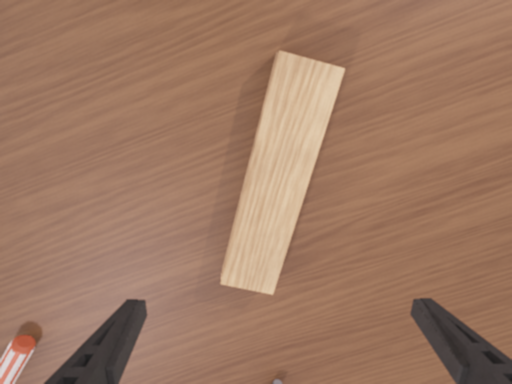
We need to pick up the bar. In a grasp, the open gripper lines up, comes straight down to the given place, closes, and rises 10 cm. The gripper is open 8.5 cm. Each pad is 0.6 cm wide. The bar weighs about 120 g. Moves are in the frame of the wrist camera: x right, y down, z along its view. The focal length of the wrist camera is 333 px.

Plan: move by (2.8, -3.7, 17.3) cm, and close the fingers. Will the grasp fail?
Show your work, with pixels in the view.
Open fingertips: (248, 191) and (349, 192)
Their height above the table: -0.9 cm
Way in: a finger hits the bar at (245, 203).
Answer: Yes

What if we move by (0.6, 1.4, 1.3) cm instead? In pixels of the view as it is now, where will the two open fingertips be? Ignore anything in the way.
(175, 332) and (410, 331)

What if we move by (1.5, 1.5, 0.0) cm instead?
(192, 352) and (455, 351)
